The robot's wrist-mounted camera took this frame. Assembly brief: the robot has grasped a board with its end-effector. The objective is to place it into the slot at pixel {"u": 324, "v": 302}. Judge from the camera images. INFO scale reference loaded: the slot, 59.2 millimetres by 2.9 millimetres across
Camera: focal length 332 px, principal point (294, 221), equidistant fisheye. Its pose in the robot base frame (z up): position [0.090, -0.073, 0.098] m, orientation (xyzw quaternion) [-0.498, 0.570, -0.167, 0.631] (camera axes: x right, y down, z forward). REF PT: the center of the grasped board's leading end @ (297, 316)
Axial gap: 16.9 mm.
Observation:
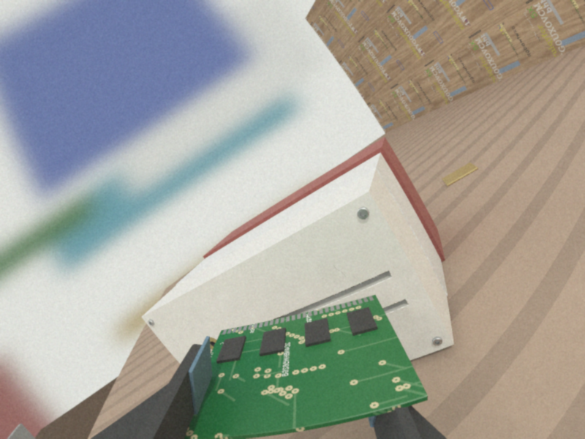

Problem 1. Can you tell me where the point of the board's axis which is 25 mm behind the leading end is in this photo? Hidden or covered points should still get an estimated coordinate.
(296, 354)
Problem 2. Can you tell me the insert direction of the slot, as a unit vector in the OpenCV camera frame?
[0.29, -0.36, 0.89]
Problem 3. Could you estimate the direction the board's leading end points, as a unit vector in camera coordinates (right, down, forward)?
[0.02, -0.19, 0.98]
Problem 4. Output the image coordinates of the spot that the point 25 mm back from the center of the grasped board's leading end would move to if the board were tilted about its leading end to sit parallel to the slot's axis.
(272, 364)
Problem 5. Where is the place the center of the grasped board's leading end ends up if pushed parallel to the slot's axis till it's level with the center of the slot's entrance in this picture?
(309, 291)
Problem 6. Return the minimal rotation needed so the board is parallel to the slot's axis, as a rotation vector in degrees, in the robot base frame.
[0, 0, -20]
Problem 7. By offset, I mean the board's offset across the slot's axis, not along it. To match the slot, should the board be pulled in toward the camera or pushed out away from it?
Pushed out
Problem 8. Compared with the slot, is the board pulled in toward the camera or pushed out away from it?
Pulled in
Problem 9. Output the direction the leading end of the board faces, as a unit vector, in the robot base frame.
[0.94, 0.33, 0.00]
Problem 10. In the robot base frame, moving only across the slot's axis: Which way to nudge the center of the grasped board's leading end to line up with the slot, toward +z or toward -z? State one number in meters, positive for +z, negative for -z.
-0.0072
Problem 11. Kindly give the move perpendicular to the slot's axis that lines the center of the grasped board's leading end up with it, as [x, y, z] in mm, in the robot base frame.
[0.0, -2.8, -7.2]
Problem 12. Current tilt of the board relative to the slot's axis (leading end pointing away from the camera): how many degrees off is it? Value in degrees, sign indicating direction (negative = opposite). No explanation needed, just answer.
16
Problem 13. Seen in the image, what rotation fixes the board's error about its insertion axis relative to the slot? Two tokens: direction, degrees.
anticlockwise 19
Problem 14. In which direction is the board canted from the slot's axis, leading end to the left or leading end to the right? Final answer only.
left
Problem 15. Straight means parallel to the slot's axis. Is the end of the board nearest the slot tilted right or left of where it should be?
left
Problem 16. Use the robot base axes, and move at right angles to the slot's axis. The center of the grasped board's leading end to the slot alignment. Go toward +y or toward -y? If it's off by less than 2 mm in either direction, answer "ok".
-y
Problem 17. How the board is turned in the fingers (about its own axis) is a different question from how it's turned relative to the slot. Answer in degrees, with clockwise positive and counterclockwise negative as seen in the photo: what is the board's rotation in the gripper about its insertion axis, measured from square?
-18°
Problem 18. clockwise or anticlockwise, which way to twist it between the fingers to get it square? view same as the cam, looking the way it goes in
clockwise
